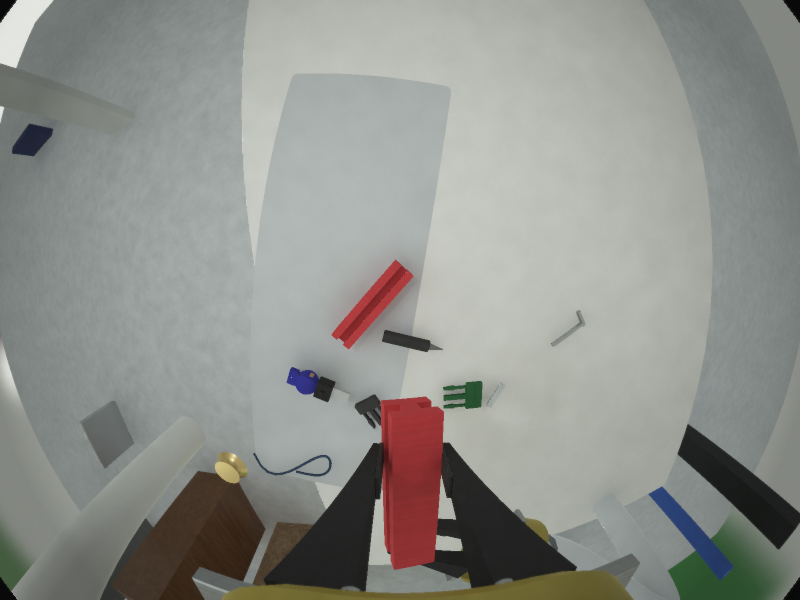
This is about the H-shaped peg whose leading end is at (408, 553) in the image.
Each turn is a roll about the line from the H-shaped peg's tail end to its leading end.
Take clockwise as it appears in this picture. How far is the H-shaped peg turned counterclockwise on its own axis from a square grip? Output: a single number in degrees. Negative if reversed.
15
